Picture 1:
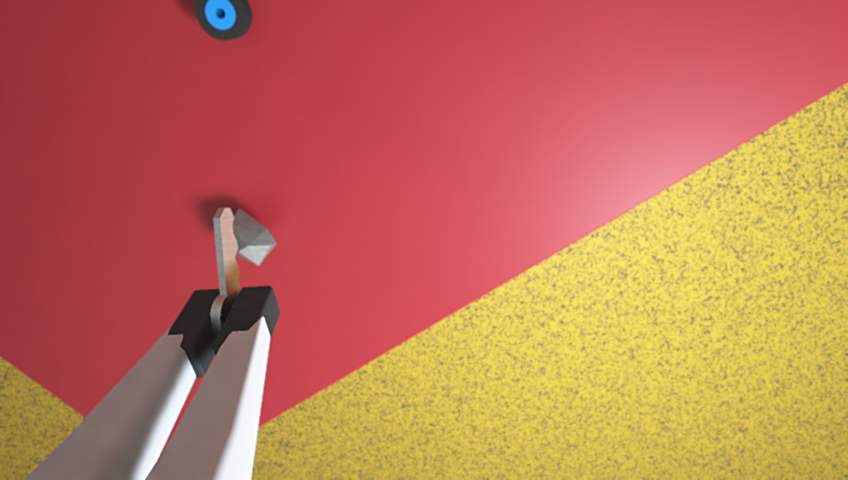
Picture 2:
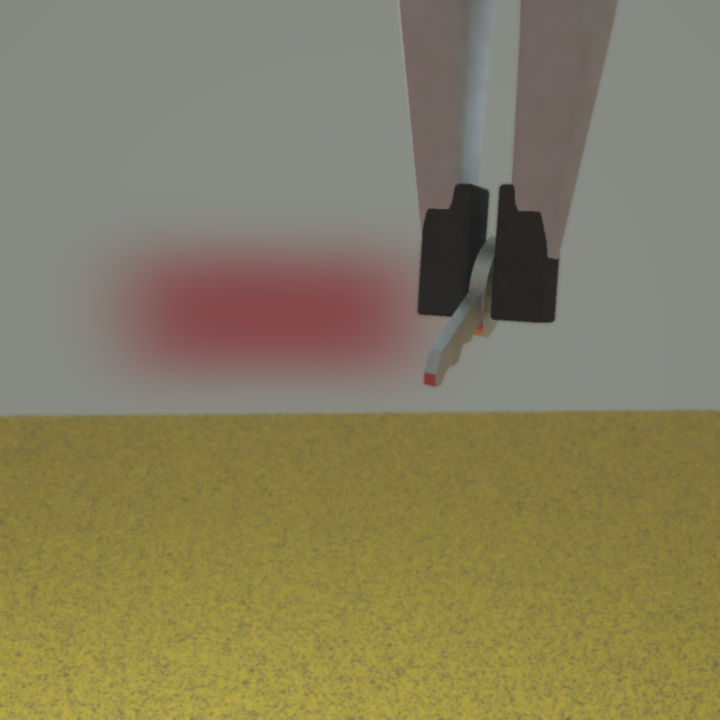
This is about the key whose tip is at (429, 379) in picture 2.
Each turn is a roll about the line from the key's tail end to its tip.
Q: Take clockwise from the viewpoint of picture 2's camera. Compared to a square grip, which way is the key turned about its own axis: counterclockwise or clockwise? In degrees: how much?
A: clockwise, 9 degrees
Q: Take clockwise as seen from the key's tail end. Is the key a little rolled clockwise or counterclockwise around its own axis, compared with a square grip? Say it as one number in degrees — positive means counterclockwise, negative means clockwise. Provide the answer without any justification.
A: 9
